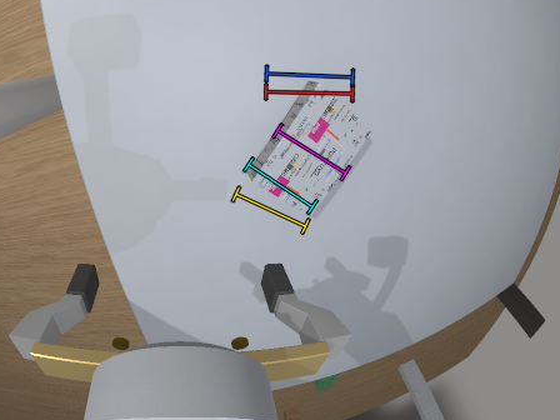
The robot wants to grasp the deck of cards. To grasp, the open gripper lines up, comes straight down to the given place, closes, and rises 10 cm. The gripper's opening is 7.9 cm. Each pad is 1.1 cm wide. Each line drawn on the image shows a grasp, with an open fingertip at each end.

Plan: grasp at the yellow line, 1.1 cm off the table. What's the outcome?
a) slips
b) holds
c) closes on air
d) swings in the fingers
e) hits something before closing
c
